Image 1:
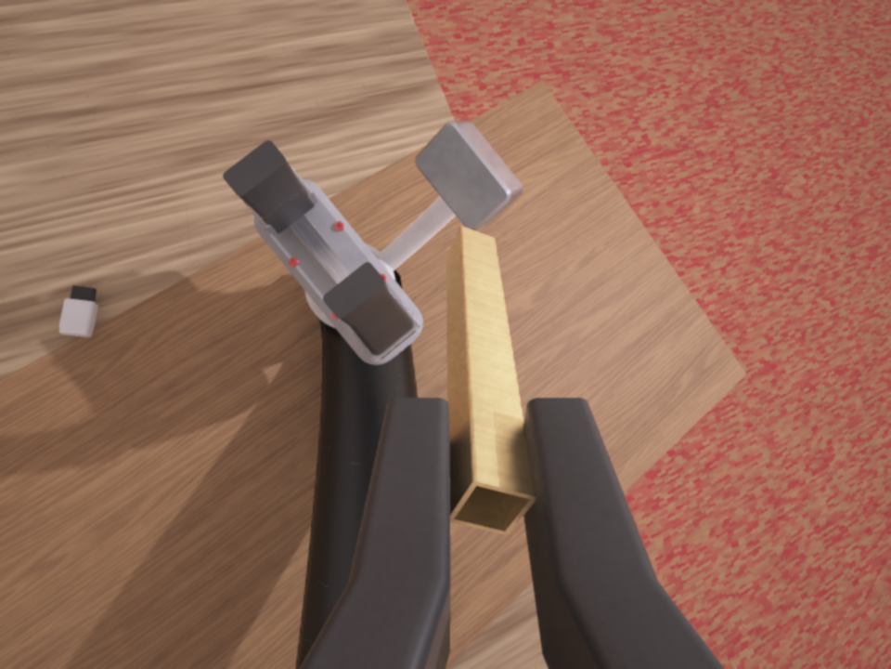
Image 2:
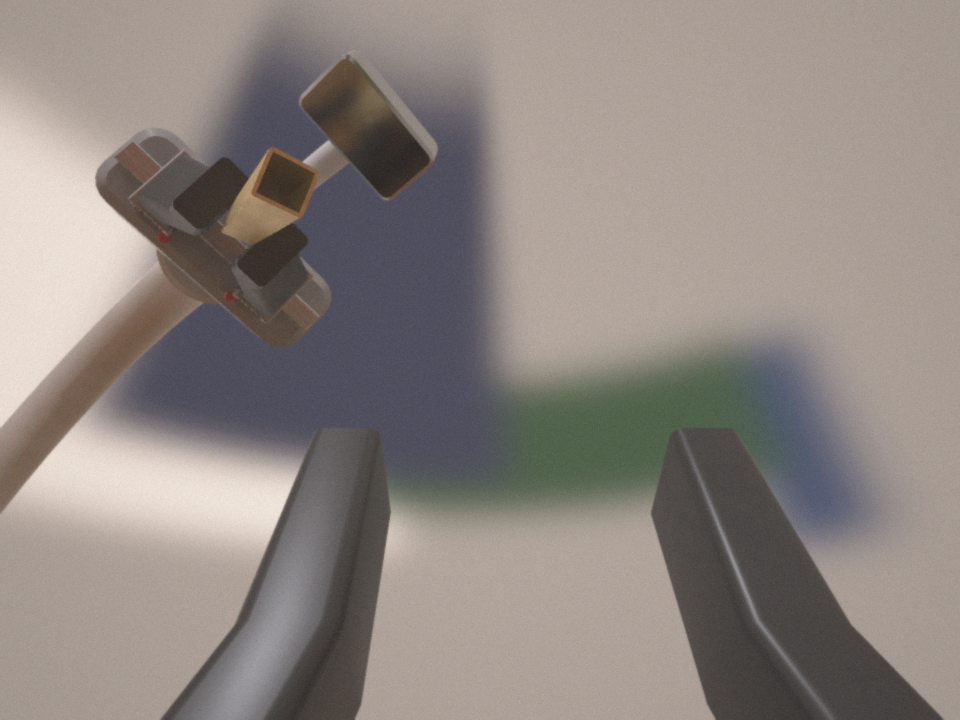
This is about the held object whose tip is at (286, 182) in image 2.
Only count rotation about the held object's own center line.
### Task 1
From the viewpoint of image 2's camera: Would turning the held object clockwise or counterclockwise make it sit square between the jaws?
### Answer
clockwise

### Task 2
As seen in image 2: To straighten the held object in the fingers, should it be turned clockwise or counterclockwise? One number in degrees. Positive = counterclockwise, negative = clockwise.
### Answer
-22
